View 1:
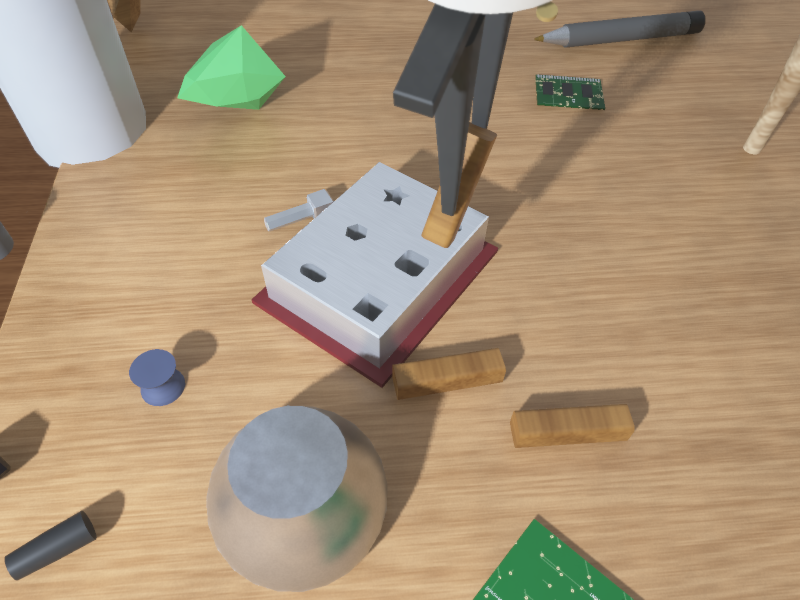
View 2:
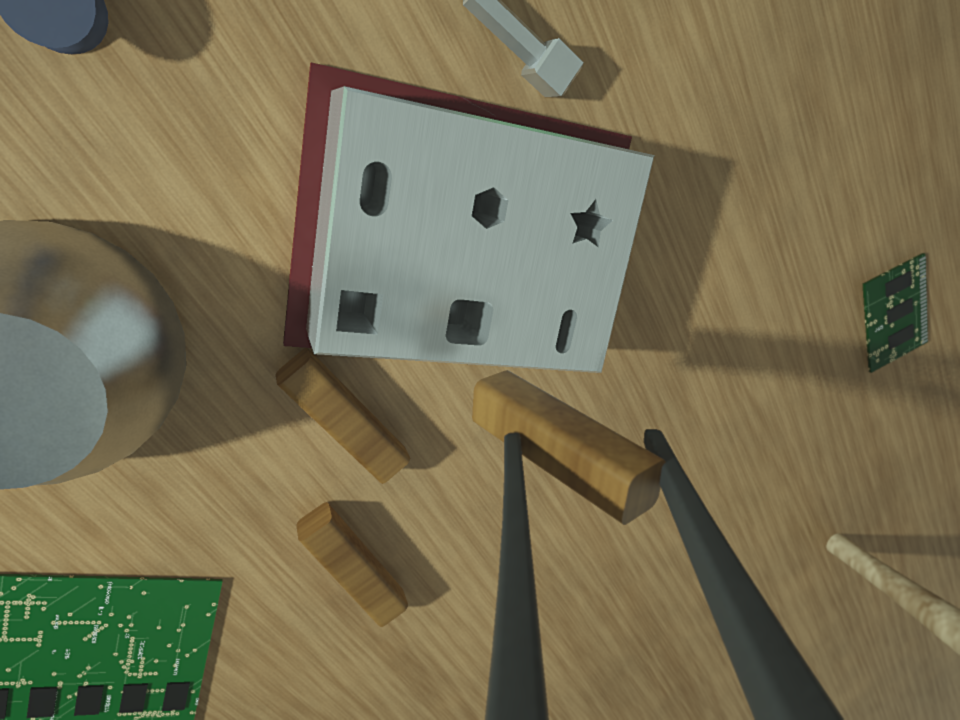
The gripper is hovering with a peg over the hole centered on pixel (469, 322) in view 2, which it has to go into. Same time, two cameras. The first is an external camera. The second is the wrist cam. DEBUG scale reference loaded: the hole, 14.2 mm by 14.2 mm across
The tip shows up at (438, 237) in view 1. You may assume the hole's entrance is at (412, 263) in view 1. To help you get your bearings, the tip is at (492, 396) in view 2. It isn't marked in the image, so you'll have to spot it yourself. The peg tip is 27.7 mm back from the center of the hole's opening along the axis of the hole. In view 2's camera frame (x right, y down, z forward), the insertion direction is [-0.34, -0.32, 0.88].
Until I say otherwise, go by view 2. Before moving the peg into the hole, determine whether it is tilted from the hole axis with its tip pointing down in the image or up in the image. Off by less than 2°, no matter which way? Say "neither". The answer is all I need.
up
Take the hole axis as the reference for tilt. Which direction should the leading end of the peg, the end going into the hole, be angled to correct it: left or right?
right
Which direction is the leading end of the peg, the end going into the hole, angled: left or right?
left
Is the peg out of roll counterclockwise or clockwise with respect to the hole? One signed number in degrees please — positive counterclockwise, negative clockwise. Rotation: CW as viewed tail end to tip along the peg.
11
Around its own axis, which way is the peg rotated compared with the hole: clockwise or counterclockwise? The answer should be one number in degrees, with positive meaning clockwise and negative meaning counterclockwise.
-11
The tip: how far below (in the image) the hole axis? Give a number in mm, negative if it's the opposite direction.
13.1
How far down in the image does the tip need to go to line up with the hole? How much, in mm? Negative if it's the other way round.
-13.1
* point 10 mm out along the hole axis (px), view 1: (412, 249)
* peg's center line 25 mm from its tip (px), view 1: (456, 189)
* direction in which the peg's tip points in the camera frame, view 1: [-0.29, 0.77, 0.56]
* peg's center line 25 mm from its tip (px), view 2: (557, 437)
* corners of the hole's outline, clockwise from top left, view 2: (451, 298), (494, 302), (486, 346), (444, 342)
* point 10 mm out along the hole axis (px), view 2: (480, 332)
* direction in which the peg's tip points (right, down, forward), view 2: [-0.65, -0.38, 0.65]
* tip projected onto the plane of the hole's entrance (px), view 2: (461, 363)
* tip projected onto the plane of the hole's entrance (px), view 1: (434, 275)
